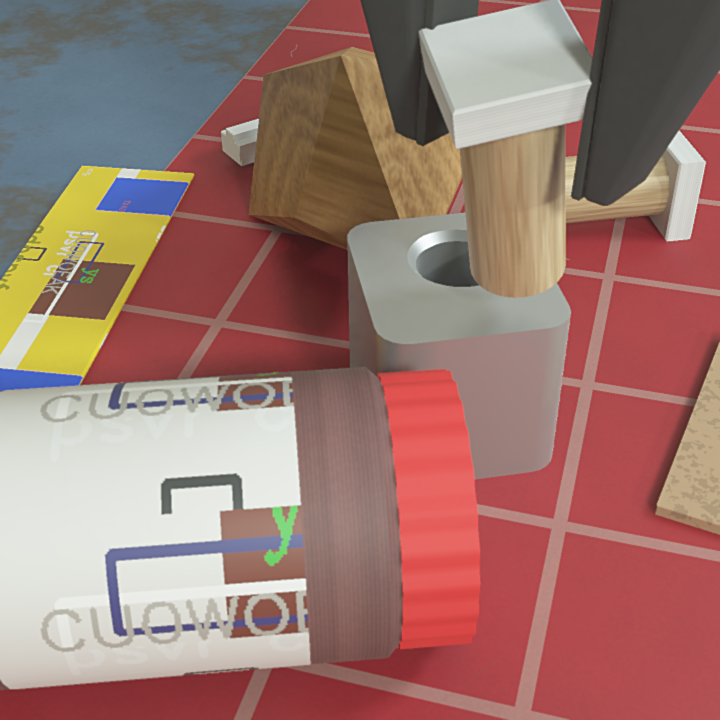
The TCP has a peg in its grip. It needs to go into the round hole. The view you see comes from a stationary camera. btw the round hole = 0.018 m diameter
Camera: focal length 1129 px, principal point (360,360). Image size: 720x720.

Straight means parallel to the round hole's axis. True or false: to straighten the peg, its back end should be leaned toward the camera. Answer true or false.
false
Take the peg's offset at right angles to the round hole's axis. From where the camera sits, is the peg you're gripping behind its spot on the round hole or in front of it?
In front
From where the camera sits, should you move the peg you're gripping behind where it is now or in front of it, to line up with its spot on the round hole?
Behind
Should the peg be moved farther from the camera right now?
Yes
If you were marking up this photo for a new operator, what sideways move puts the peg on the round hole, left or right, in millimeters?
Left, 11.7 mm
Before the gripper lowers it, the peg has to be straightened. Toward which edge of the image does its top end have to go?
Right
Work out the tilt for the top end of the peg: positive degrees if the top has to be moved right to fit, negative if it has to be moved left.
+6°
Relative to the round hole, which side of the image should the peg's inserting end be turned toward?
Left
